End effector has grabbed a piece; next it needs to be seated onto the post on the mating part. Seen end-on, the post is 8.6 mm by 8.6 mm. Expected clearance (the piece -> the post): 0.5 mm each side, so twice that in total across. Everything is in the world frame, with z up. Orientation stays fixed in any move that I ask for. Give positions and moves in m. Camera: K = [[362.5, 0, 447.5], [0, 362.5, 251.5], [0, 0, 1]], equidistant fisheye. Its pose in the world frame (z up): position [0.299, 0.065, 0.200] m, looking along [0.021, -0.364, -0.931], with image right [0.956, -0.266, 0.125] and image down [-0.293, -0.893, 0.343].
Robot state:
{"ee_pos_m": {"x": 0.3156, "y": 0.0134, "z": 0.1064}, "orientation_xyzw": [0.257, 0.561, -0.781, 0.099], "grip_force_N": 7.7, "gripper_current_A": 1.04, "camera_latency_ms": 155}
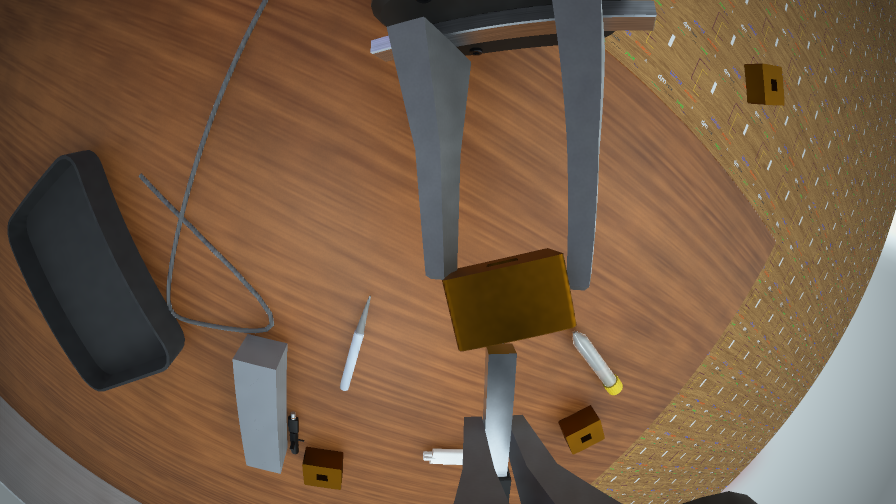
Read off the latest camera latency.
155 ms
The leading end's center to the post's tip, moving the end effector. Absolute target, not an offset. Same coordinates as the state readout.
{"x": 0.3093, "y": 0.0076, "z": 0.1079}
